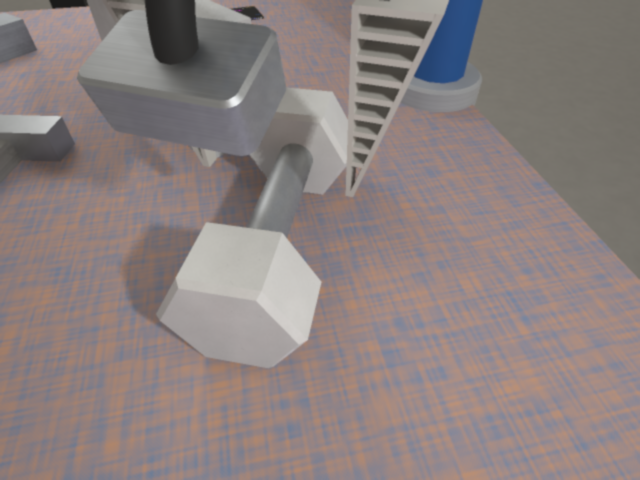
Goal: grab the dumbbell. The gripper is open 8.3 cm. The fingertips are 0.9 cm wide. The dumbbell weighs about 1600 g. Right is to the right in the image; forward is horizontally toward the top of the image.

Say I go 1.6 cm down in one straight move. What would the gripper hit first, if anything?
Nothing
